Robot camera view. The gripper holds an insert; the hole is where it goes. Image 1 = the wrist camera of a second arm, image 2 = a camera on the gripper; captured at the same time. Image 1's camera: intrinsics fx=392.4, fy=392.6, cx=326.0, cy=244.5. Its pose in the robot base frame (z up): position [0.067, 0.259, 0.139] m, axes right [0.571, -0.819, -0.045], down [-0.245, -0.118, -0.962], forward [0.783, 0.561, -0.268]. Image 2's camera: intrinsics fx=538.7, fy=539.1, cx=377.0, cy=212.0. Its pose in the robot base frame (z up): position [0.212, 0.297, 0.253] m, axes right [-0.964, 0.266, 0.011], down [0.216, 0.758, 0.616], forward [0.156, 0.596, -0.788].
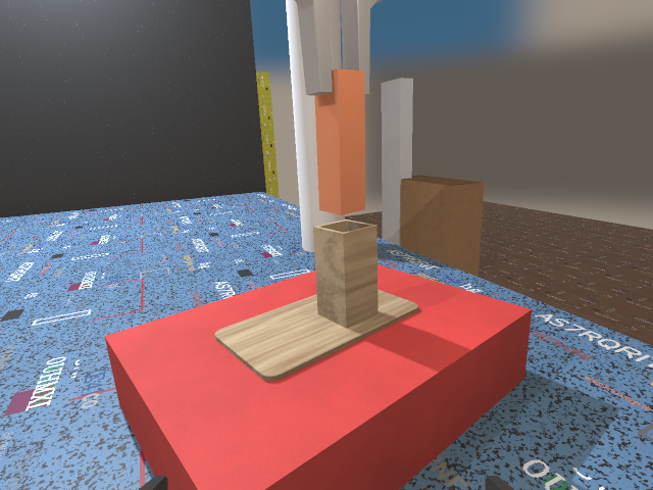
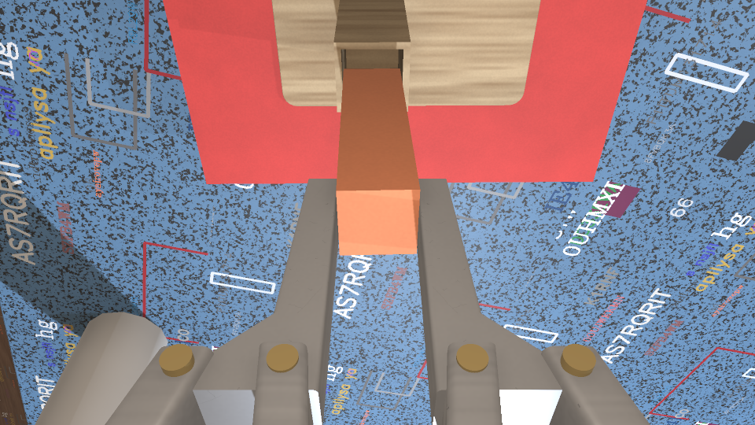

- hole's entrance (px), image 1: (344, 226)
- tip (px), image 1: (342, 209)
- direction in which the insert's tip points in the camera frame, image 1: [0.03, 0.95, 0.31]
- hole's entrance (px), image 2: (372, 78)
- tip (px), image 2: (372, 95)
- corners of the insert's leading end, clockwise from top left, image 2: (343, 69), (400, 68), (398, 119), (345, 120)
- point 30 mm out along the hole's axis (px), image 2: (372, 125)
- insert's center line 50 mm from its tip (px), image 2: (376, 185)
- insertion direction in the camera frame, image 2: [-0.01, -0.62, 0.79]
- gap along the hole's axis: 8 mm
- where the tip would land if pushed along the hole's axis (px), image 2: (371, 83)
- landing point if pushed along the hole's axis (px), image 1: (342, 225)

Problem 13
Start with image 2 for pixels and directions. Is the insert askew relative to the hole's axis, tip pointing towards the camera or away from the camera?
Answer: away

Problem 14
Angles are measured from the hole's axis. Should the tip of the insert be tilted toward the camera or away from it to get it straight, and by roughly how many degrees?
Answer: Toward the camera, 2°

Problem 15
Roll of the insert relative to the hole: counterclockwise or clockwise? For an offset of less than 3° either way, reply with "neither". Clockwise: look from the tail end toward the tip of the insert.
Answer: neither

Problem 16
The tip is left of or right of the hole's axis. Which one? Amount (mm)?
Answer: 0 mm

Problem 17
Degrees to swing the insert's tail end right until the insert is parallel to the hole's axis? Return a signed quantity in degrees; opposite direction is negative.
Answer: -1

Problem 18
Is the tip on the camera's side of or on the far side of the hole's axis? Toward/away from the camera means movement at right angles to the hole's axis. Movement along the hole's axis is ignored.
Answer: far side

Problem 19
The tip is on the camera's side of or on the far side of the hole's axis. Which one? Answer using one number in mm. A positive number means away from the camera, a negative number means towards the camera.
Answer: +2
